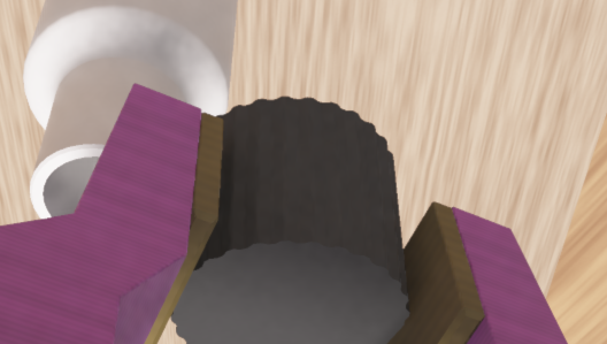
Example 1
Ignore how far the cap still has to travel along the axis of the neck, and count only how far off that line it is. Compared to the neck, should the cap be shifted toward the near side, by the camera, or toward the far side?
Toward the far side, 9.5 mm.
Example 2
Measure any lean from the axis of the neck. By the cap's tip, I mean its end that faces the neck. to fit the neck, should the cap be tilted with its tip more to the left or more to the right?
right
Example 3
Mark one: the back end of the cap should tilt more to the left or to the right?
left
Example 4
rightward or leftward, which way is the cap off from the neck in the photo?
rightward
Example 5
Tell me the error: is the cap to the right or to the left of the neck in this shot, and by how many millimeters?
To the right, 19.6 millimeters
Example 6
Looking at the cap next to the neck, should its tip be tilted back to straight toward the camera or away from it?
Its tip should be tilted back away from the camera.
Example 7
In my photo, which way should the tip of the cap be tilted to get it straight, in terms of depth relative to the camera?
Away from the camera
